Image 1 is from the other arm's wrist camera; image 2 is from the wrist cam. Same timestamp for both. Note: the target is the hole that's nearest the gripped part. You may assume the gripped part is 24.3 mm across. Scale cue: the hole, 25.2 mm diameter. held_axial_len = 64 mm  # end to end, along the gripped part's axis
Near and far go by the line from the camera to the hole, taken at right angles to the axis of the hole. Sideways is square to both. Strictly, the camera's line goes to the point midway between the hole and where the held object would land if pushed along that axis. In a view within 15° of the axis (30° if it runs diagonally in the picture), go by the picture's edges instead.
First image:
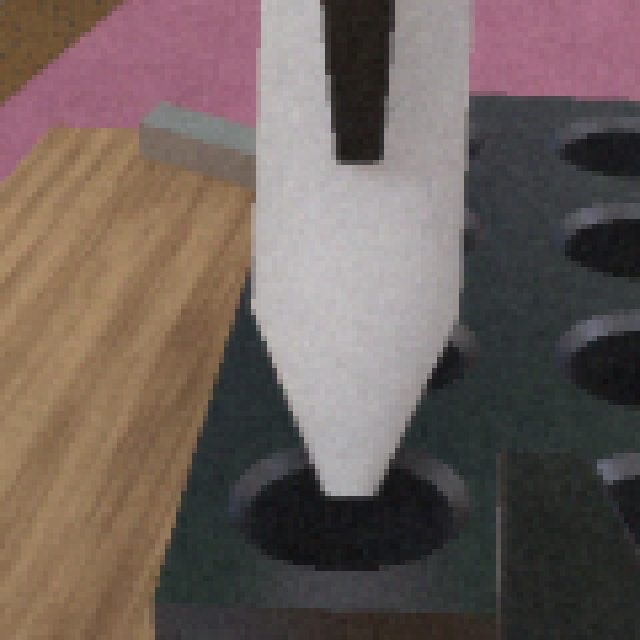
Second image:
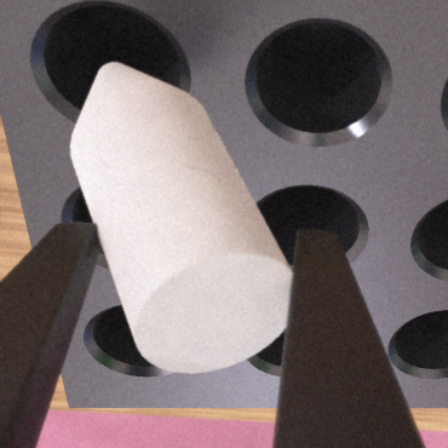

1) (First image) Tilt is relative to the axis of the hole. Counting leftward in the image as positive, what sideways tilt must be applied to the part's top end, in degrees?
2°
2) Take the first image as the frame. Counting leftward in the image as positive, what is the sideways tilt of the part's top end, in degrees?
-2°
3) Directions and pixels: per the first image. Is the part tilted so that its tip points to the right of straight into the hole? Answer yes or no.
no
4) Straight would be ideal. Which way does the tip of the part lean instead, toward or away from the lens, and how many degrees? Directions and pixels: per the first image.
Toward the lens, 20°
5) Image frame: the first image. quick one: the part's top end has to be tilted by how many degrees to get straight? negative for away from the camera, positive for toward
+20°
